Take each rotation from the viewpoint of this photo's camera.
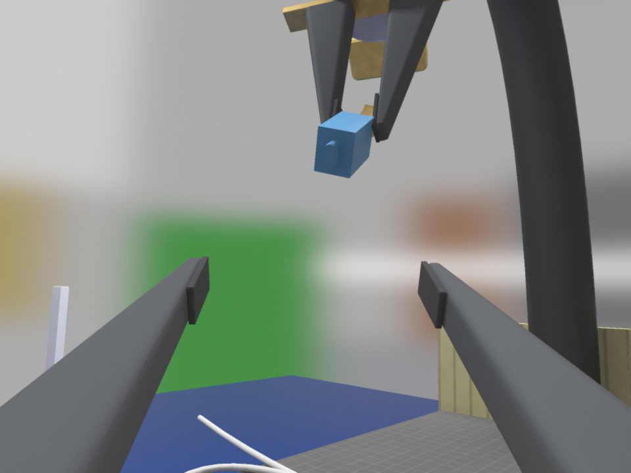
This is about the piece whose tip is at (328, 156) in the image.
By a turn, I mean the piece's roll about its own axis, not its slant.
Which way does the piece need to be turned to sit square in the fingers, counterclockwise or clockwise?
counterclockwise

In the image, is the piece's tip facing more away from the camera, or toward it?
toward

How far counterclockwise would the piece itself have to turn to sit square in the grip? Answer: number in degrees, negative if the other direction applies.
16.3
